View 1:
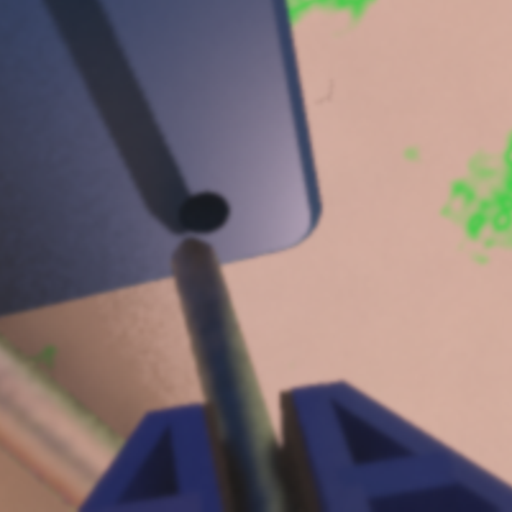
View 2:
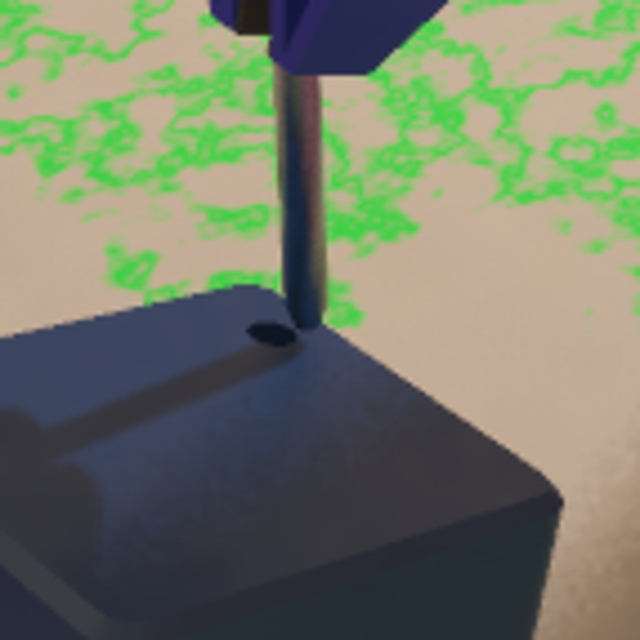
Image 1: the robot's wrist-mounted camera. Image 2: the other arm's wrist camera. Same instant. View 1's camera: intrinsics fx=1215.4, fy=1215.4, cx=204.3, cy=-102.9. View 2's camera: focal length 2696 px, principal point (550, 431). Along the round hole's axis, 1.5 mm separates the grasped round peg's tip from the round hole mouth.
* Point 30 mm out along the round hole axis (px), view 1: (259, 460)
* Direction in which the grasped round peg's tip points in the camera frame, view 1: [-0.14, -0.18, 0.97]
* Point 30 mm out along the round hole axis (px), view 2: (317, 51)
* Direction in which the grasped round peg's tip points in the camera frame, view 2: [-0.01, 0.83, 0.56]
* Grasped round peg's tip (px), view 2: (307, 324)
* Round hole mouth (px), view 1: (204, 213)
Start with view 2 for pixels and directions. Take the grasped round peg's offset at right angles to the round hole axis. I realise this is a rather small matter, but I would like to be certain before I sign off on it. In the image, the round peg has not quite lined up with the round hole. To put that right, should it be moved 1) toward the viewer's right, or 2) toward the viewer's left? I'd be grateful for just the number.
2
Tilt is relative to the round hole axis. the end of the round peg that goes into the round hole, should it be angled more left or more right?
left
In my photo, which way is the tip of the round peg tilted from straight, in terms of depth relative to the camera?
Away from the camera
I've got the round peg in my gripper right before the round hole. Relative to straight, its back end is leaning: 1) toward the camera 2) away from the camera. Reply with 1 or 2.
1
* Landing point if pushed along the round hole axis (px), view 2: (305, 338)
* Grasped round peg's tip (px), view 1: (190, 248)
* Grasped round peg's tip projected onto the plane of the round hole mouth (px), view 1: (188, 238)
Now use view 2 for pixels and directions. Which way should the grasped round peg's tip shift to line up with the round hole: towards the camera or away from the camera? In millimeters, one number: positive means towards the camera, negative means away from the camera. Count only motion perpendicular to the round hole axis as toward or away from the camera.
0.2
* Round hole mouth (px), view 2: (272, 334)
